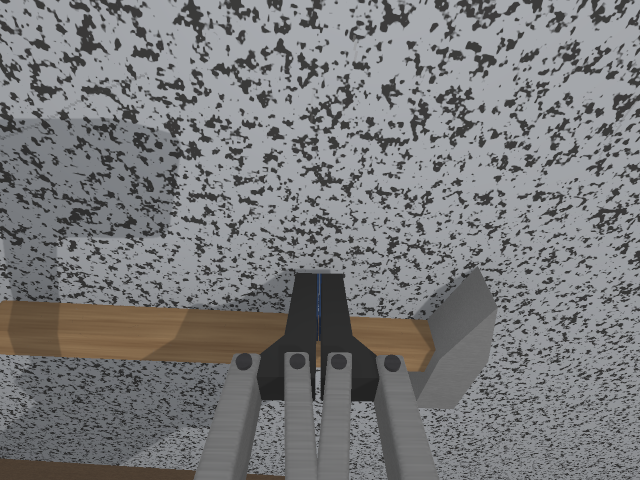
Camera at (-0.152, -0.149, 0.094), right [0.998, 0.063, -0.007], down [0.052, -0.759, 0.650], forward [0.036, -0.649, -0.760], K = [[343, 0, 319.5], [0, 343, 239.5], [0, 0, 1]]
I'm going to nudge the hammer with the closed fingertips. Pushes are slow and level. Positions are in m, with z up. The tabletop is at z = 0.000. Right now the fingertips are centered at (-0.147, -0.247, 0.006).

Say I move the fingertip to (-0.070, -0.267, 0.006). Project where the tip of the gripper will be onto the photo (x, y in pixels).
(497, 326)

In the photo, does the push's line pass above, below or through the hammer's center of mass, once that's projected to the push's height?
Above it

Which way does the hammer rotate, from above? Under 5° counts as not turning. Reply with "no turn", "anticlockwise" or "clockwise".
clockwise
